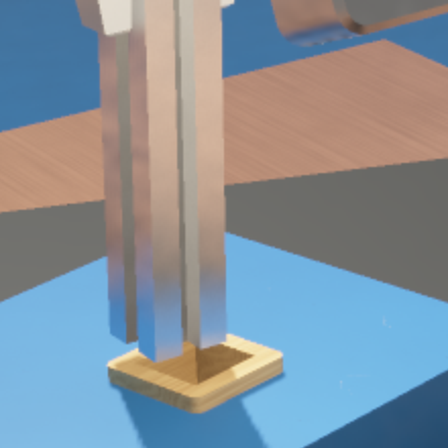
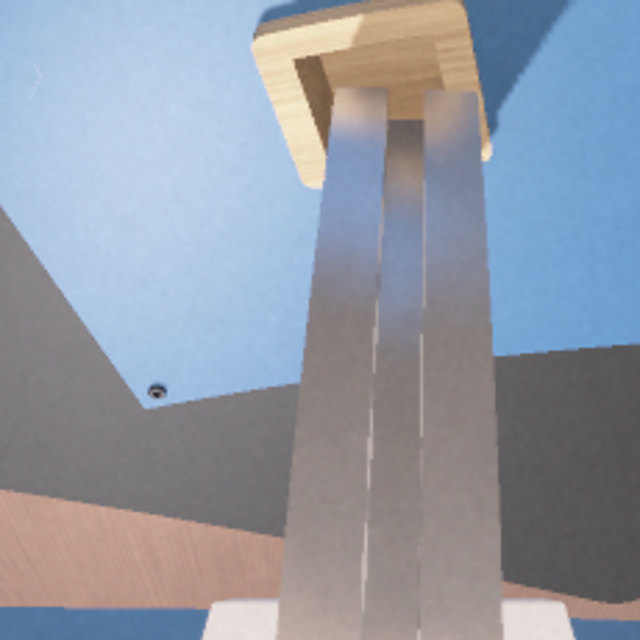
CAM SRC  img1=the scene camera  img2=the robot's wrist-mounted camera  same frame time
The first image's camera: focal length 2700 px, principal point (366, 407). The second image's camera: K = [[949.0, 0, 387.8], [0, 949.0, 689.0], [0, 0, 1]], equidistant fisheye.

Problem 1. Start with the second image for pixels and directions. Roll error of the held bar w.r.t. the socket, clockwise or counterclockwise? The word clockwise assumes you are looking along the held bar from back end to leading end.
Clockwise
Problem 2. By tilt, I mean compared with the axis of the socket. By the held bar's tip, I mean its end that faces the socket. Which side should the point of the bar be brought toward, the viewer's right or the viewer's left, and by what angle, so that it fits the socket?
The viewer's left, 2°
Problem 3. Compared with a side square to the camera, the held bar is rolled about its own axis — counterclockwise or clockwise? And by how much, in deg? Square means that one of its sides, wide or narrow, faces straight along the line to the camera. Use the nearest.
Counterclockwise, 1°
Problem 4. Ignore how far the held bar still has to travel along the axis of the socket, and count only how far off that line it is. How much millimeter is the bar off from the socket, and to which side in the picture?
4.2 mm to the right
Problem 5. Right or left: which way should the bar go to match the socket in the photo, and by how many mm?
Left, 4.2 mm
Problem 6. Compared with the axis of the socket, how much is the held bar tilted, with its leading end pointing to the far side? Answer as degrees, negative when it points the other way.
1
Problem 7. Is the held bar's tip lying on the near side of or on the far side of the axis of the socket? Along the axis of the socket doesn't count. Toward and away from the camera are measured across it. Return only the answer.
Far side
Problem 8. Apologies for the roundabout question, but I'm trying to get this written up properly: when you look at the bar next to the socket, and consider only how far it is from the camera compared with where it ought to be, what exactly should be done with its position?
Move it closer to the camera
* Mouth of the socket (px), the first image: (195, 359)
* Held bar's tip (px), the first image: (168, 337)
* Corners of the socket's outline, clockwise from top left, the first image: (134, 362), (194, 334), (255, 355), (195, 385)
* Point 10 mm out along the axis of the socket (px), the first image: (192, 320)
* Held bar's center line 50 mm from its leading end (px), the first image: (162, 138)
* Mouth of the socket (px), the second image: (377, 99)
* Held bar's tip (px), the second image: (405, 143)
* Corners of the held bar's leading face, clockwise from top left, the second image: (335, 88), (477, 91), (469, 195), (340, 192)
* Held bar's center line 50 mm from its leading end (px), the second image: (398, 391)
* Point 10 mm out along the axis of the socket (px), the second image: (376, 137)
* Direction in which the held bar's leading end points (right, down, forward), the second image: [0.03, -0.93, 0.37]
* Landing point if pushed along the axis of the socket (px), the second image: (405, 123)
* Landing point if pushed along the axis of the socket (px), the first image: (169, 358)
